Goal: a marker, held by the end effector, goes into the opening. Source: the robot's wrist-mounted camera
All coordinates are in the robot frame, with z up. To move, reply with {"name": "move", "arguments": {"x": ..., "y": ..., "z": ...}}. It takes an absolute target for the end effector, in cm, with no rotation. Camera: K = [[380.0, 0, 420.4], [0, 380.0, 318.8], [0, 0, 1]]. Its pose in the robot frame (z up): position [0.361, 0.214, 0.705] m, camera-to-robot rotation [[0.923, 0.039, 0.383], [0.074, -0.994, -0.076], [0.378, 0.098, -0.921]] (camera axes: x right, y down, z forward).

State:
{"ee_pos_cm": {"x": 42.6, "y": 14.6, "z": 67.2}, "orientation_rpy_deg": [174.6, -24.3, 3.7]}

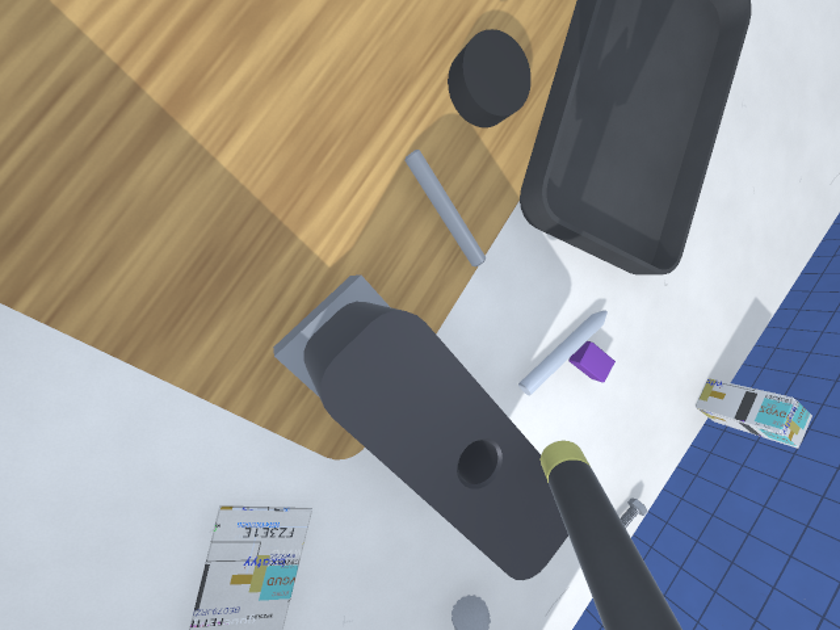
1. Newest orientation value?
[174.6, -24.3, 3.7]
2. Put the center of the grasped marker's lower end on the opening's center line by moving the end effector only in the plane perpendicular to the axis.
{"name": "move", "arguments": {"x": 39.9, "y": 14.4, "z": 67.2}}
